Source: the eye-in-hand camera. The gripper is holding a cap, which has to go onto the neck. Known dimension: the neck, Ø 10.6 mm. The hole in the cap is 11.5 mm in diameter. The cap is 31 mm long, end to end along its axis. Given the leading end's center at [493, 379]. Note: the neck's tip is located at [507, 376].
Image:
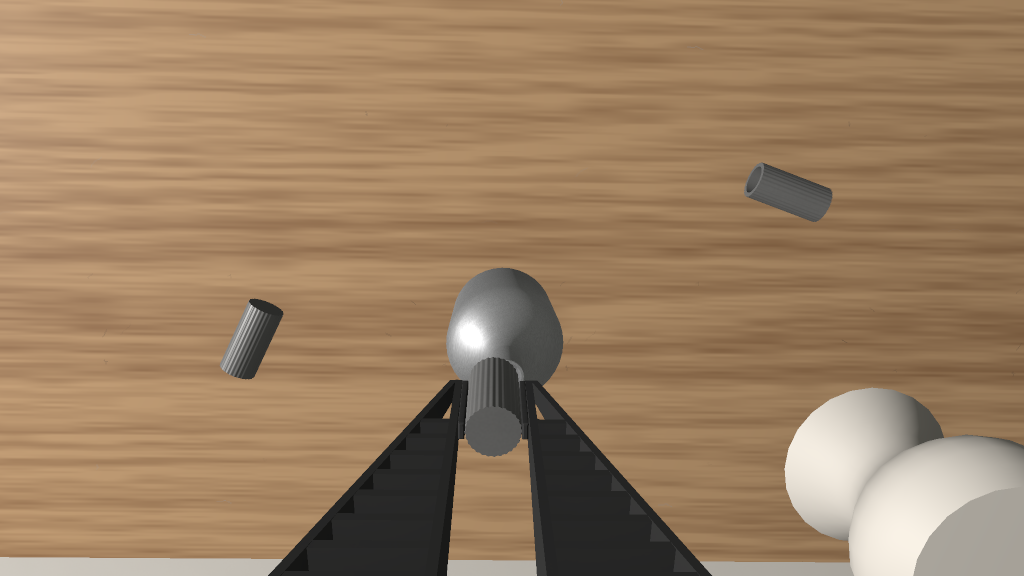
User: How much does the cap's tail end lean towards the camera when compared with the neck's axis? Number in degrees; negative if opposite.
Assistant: -9
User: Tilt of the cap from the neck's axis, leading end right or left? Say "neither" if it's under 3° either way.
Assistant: neither
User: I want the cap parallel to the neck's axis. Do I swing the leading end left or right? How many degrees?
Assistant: left, 1°
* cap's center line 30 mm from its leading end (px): [493, 429]
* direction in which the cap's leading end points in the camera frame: [-0.01, -0.32, 0.95]
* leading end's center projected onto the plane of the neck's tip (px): [493, 376]
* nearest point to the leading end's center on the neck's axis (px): [507, 379]
